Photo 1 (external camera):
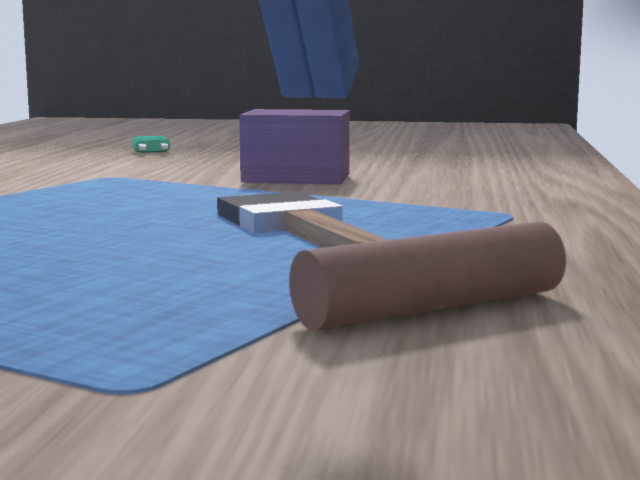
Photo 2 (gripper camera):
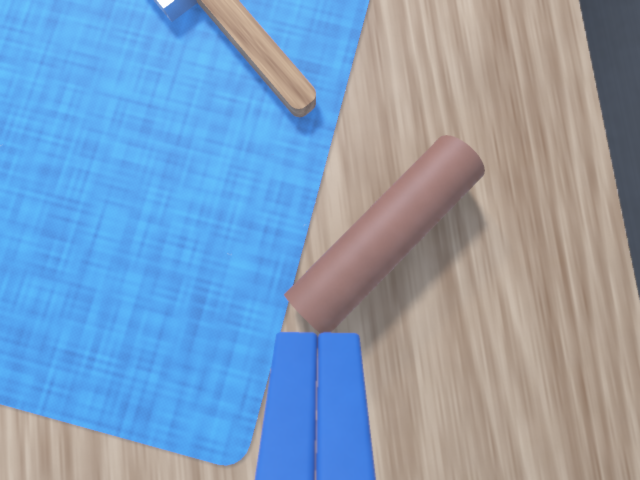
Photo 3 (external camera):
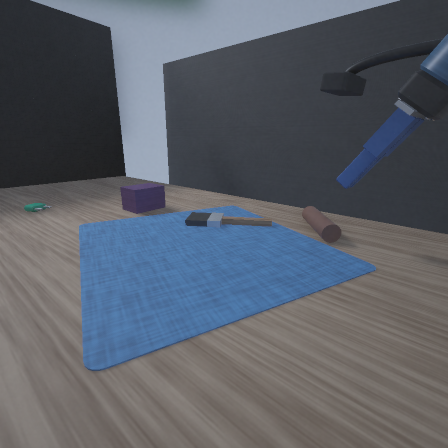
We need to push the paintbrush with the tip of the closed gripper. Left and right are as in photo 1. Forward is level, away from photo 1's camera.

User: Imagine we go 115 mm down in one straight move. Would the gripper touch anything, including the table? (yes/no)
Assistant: yes
